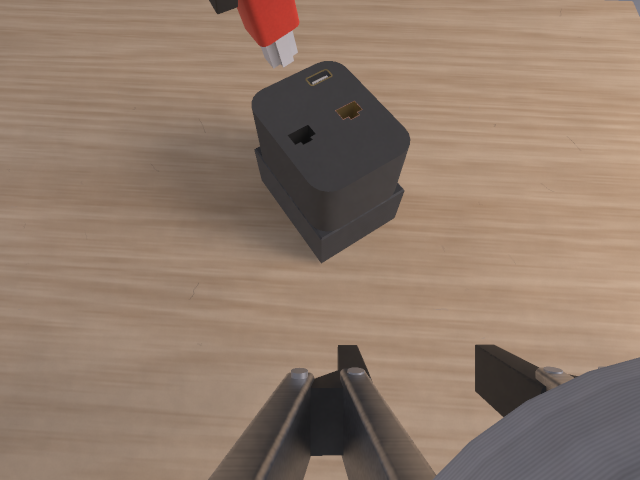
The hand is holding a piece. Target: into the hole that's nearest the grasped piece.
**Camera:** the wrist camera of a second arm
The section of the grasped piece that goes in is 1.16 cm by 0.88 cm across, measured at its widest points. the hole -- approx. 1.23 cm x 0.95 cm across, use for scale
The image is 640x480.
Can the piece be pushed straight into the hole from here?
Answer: Not yet. Swing the piece's rear end 8° right and 8° to the far side, pivoting on its tip. Shift the piece 6.0 mm right. Then guide it straight in.
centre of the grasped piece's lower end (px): [281, 55]
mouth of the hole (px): [301, 134]
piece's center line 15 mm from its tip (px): [272, 25]
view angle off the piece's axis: 43°
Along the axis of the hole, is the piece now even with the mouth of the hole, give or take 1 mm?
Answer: no
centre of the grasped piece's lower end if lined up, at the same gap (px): [296, 55]
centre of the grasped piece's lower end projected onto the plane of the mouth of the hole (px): [289, 135]
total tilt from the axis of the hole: 11°
